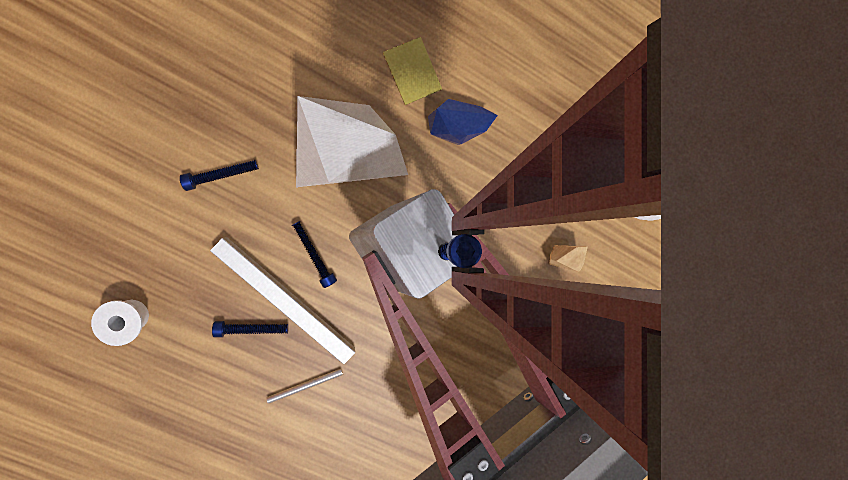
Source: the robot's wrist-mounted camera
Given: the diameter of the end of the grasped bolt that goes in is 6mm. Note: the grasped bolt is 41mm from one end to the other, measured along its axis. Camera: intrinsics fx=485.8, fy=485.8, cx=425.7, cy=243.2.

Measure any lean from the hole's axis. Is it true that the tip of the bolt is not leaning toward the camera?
Yes

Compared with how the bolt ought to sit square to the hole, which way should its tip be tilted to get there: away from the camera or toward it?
Toward it

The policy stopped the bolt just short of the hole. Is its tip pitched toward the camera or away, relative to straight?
Its tip is pitched away from the camera.
